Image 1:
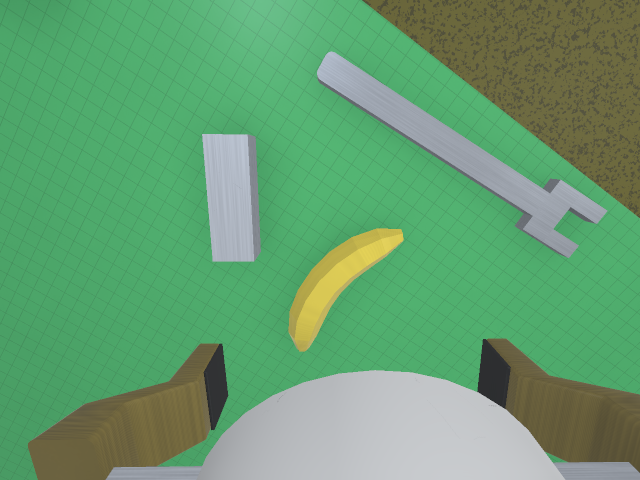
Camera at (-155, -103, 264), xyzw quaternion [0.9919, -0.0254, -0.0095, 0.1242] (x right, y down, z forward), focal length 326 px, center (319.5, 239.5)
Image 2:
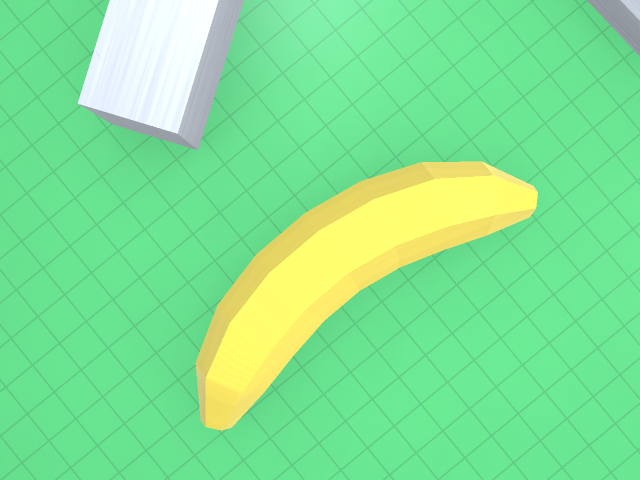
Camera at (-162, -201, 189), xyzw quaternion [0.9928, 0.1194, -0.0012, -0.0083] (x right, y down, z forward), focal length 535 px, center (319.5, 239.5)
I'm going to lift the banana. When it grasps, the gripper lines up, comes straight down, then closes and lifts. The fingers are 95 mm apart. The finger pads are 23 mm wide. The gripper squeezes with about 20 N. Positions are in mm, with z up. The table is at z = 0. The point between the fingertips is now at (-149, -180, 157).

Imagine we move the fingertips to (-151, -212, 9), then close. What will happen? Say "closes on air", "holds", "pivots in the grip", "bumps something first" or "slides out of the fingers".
holds
